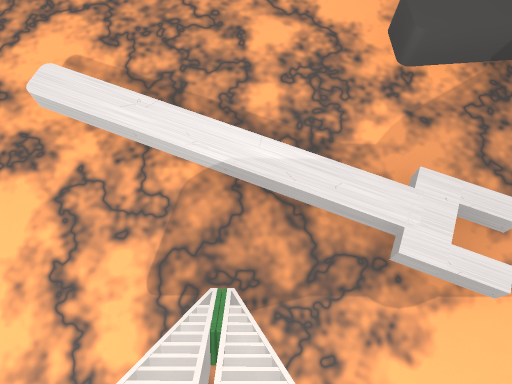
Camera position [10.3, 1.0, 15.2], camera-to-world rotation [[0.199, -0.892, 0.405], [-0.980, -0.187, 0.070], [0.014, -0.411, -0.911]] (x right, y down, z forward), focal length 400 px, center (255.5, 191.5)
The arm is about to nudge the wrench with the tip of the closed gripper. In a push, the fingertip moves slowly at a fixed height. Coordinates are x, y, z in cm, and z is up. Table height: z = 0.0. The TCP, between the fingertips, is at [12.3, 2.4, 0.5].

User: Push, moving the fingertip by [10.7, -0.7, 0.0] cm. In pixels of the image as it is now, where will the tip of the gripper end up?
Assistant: [290, 75]

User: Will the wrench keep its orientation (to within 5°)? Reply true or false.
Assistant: false
